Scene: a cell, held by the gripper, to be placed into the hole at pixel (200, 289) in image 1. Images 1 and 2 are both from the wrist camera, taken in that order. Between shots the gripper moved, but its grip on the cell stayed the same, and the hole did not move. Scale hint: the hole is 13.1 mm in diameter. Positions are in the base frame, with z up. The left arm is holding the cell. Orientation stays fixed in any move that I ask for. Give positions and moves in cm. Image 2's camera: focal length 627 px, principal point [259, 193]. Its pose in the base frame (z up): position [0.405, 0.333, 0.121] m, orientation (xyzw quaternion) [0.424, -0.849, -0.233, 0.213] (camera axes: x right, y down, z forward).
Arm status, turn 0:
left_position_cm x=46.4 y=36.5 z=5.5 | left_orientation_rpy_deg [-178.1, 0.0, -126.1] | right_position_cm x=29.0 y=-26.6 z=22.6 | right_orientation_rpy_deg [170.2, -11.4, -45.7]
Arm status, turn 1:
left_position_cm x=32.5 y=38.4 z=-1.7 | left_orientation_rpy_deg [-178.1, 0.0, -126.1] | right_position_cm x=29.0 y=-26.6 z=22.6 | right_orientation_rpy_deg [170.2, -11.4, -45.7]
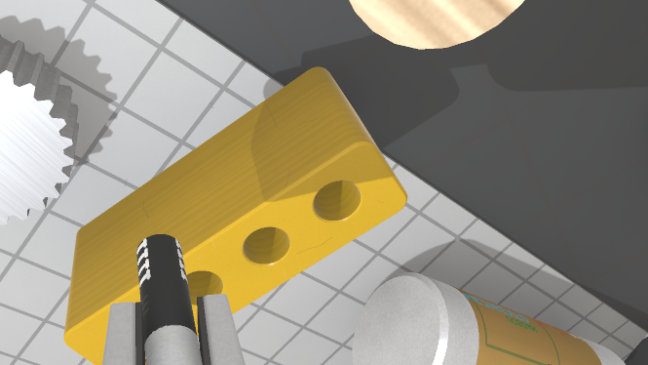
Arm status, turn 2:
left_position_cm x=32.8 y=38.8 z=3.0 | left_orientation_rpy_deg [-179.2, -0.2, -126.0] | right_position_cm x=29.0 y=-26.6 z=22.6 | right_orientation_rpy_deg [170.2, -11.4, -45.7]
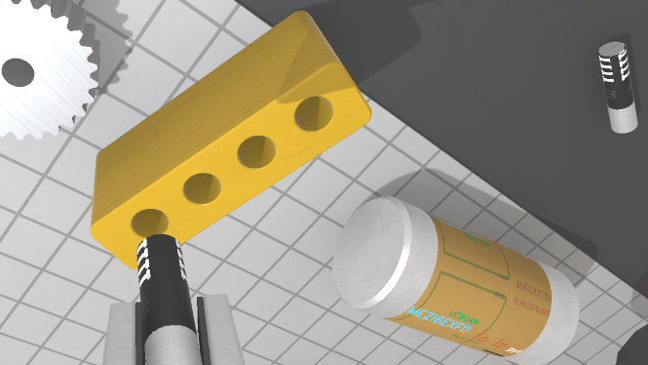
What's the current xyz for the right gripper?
x=29.0 y=-26.6 z=22.6
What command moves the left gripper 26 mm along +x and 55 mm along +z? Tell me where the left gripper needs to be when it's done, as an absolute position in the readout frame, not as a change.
x=35.4 y=38.8 z=8.5
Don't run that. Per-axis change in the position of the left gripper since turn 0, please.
x=-13.6 y=2.3 z=-2.5
